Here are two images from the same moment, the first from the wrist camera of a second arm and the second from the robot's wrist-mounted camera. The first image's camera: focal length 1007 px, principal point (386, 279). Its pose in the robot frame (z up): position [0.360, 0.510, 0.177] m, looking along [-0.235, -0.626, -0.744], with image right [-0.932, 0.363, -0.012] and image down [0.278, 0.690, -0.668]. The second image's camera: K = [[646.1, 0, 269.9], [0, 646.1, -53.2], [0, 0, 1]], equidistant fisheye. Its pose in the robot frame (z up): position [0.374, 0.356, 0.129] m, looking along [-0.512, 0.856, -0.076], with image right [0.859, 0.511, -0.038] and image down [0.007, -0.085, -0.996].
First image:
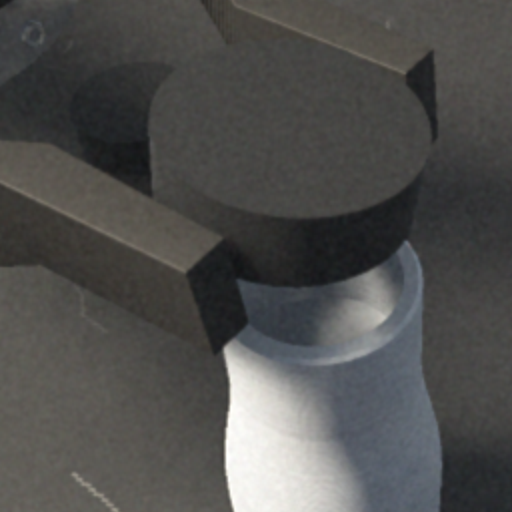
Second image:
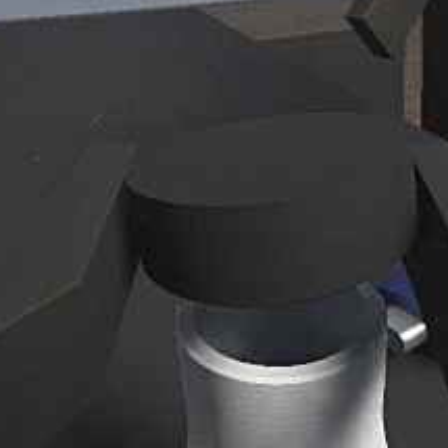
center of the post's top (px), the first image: (317, 278)
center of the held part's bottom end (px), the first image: (287, 191)
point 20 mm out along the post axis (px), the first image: (307, 169)
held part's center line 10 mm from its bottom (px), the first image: (291, 130)
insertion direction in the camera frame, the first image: [0.01, 0.67, 0.74]
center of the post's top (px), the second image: (280, 311)
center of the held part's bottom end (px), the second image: (279, 238)
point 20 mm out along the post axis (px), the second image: (275, 184)
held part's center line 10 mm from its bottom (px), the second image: (268, 163)
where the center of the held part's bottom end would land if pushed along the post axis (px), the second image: (283, 327)
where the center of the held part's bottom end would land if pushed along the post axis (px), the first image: (296, 267)

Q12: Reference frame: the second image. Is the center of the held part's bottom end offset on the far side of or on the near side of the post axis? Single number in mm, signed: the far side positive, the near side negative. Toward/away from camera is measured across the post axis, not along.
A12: -3.8

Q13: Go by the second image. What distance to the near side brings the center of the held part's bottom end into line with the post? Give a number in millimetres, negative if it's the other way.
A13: -3.8

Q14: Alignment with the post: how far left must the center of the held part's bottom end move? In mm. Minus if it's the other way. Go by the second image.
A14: 0.2

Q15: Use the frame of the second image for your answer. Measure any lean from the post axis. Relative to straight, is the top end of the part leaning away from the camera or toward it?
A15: It leans 5 degrees away from the camera.

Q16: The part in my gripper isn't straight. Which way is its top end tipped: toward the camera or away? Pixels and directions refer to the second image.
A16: Away from the camera.
